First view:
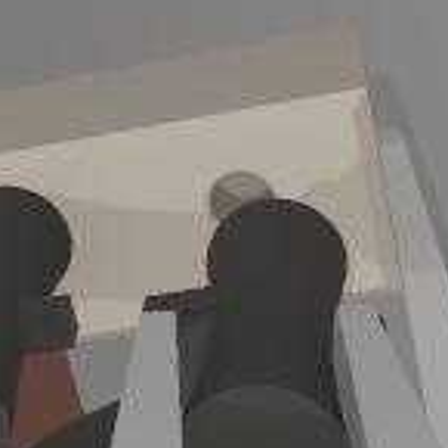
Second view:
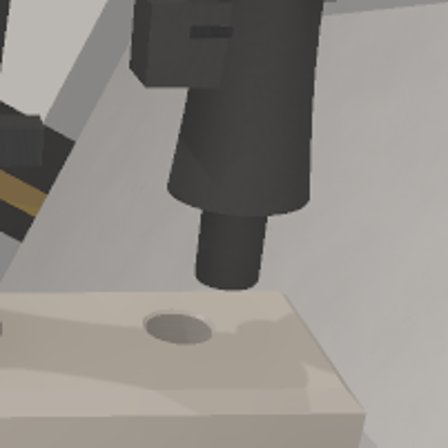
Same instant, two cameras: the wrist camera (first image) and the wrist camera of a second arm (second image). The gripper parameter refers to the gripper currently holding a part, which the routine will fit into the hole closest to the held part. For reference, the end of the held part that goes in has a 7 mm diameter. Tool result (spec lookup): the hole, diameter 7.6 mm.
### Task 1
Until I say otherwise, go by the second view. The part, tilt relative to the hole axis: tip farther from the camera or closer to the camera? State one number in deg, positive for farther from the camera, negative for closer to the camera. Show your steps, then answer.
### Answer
If it were straight, the part would be seen about 64° from end-on
It's seen about 67° from end-on
Its back end leans 67 - 64 = 3° farther from the camera, so its tip points closer to the camera
Answer: -3
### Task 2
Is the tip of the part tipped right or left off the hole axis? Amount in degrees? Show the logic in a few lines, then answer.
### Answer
Tip at [226, 278]
20 mm back along its center line: [248, 104]
If it were straight, that would be at [251, 107]
The difference has a component of 3.0 px left
At about 9.94 px/mm, that's 3.0 / 9.94 = 0.3 mm
Its back end leans asin(0.3 / 20) = 1° that way, so its tip points right
Answer: 1° right
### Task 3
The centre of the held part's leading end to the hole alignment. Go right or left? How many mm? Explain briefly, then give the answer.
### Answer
Tip at [226, 278], hole at [178, 326]
Gap along the axis ≈ 6.6 mm
Pushed straight in, it lands at [218, 329]
Its miss has a component of 39.7 px right
Scale that way ≈ 8.93 px/mm
Offset = 39.7 / 8.93 = 4.4 mm
Answer: 4.4 mm left
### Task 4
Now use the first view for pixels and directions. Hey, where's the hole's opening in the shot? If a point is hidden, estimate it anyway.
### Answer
[241, 203]
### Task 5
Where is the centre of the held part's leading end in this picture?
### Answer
[279, 227]
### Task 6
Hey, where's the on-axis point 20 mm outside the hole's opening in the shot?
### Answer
[233, 282]
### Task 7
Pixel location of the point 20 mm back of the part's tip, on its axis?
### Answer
[273, 303]
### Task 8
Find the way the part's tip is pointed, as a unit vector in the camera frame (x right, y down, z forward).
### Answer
[0.11, -0.37, 0.92]
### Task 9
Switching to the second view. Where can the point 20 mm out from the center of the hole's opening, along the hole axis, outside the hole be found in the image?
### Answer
[199, 164]
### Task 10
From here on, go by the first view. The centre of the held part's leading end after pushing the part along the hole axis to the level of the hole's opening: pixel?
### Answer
[280, 203]
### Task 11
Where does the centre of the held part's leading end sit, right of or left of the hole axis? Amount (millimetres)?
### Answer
4.5 mm right
